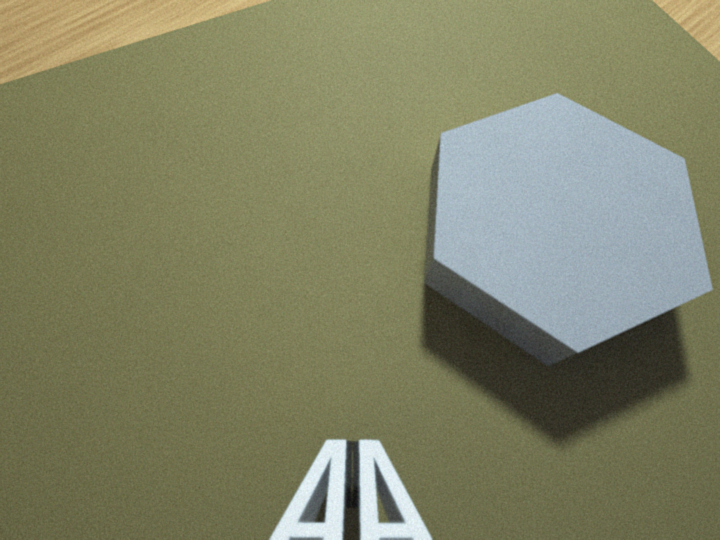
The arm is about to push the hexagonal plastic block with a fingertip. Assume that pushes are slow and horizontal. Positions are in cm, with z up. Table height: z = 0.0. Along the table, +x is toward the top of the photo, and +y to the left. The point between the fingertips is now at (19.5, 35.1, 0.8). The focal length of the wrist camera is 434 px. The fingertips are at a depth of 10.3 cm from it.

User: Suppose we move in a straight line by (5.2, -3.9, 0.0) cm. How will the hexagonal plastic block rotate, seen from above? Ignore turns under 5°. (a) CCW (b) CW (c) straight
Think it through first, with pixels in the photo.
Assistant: The push goes from (352, 450) to (488, 252).
In the photo, it goes mostly up.
The center of mass is at (553, 221).
The push's line passes left of the center of mass.
Pushing up, left of the center of mass, turns it clockwise.
Answer: b

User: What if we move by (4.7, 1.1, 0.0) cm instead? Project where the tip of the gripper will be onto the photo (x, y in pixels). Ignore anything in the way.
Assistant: (315, 270)

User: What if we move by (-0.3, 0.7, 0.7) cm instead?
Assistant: (319, 463)
